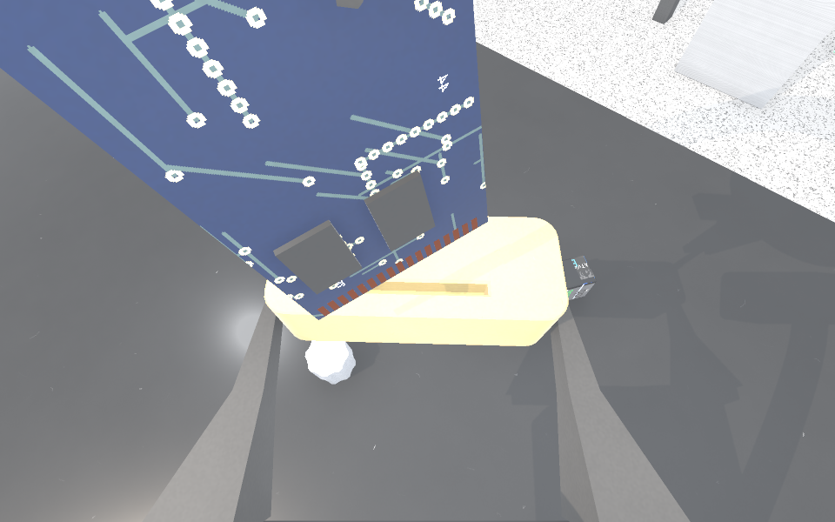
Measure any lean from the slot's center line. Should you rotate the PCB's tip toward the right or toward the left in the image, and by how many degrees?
Toward the left, 11°
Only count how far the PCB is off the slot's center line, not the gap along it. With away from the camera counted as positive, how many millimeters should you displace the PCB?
4 mm
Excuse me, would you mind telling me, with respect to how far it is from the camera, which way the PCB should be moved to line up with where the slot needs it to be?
Farther from the camera
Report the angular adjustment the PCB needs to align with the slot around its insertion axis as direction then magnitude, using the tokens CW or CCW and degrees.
CW 30
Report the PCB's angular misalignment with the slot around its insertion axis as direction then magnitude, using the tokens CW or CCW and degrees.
CCW 30
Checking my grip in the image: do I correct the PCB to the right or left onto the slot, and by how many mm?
Right, 1 mm
